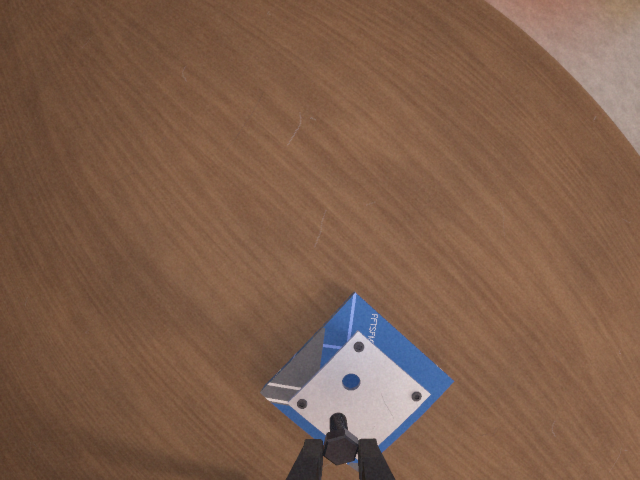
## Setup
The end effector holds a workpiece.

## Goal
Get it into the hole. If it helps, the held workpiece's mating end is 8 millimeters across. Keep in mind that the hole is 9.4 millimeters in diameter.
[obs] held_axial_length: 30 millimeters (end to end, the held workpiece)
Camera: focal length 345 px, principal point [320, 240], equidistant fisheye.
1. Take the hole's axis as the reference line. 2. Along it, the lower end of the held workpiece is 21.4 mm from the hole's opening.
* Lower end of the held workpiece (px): [338, 419]
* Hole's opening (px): [351, 382]
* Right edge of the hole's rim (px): [360, 381]
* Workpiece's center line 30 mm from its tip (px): [340, 451]
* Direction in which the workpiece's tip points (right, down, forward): [0.01, 0.09, 1.00]
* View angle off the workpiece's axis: 25°
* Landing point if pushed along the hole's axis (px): [338, 402]
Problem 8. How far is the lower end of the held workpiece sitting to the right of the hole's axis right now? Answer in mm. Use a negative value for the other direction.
-7
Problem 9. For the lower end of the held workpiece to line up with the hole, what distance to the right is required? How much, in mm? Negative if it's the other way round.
+7
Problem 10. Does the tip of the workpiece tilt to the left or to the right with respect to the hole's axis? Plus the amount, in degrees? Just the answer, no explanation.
Left, 2°
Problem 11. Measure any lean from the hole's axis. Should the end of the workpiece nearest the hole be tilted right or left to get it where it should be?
right
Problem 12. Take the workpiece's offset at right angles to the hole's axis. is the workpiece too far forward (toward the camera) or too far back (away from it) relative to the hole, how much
too far back, 11 mm
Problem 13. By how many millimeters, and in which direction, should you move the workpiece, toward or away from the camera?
11 mm toward the camera
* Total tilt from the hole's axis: 2°
